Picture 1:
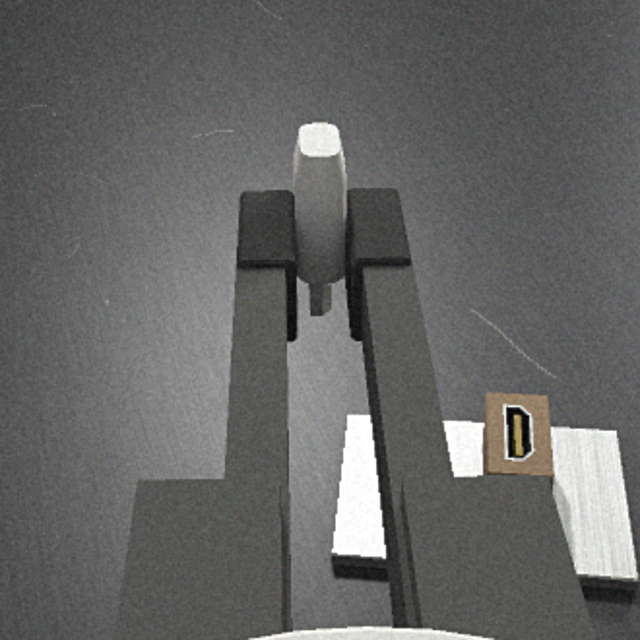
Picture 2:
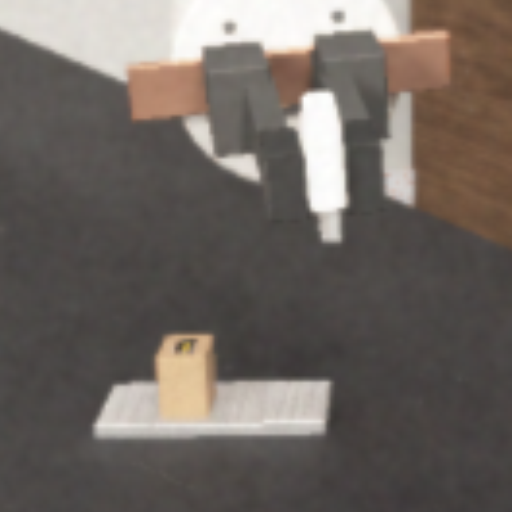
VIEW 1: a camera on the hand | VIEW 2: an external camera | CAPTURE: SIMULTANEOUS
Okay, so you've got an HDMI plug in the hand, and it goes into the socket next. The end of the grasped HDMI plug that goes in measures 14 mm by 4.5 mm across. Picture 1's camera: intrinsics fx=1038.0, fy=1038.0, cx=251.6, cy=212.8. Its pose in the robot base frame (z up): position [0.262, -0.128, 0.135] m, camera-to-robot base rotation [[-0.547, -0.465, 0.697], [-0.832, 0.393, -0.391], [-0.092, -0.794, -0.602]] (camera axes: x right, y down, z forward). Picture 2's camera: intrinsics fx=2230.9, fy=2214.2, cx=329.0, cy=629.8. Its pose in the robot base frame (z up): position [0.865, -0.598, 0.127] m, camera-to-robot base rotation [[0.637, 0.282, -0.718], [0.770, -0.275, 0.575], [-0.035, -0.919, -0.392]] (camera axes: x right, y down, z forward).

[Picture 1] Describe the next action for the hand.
Swing the HDMI plug's back end 2.4 degrees left and 5.5 degrees towards the camera, pivoting on its tip. Turn it 8.5 degrees clockwise, as seen from its back end. Move the HDMI plug 42 mm right and 7 mm towards the camera. Then slide it straight in.
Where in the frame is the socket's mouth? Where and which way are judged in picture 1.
(518, 432)
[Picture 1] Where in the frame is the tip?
(319, 296)
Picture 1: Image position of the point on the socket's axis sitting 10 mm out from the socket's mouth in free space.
(521, 400)
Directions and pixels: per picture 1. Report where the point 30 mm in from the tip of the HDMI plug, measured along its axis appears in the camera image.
(319, 171)
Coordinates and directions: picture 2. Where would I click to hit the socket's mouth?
(185, 346)
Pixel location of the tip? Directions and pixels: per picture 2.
(329, 233)
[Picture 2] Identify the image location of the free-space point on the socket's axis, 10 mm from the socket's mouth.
(183, 311)
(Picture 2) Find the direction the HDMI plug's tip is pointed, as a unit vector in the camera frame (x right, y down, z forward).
[0.08, 0.88, 0.48]
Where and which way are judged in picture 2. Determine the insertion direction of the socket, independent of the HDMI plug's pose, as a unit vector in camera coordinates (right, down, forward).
[0.03, 0.92, 0.39]
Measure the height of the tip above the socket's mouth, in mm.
33 mm
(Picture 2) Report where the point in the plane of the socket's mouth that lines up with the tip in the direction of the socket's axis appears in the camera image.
(333, 348)
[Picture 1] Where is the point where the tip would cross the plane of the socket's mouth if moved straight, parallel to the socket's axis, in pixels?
(327, 402)
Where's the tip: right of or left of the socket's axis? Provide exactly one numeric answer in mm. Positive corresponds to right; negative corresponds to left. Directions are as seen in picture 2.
42
